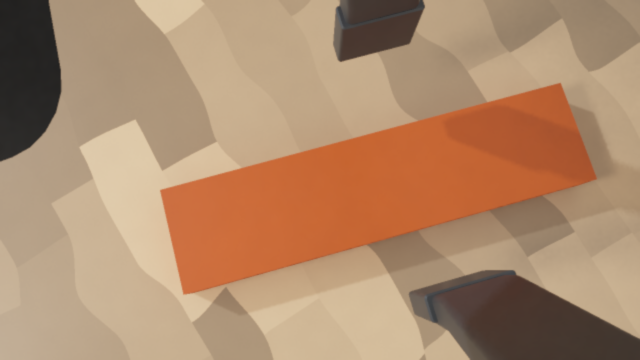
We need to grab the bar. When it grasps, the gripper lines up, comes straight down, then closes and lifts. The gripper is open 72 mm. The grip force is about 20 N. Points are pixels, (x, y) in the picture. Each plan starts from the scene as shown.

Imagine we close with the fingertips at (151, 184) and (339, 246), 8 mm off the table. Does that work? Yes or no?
No

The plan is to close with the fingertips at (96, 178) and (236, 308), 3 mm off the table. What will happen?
It slips out as the fingers close.

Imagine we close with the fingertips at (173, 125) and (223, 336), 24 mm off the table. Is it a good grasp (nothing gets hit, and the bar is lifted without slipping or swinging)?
No.

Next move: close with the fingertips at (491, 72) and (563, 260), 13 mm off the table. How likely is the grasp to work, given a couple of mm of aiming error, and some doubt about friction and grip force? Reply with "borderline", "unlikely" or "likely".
borderline
